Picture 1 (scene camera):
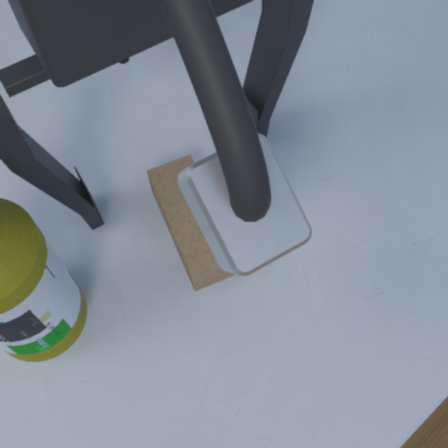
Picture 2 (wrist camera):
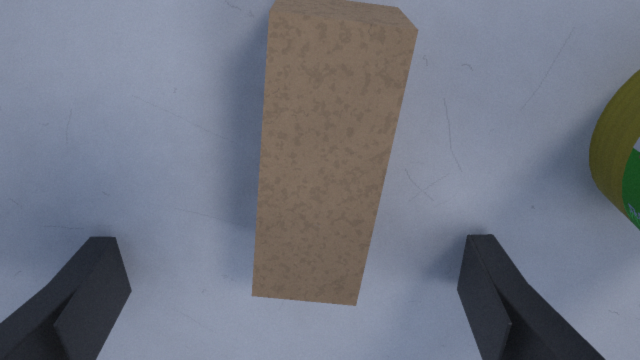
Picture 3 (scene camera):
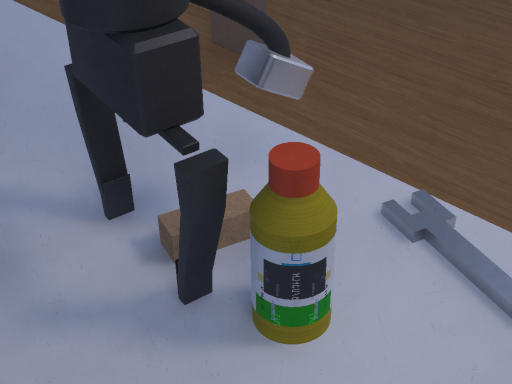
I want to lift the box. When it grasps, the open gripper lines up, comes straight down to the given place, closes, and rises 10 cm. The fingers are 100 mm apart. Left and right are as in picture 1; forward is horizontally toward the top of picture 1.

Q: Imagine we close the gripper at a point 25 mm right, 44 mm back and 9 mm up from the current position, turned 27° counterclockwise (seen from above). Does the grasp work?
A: Yes
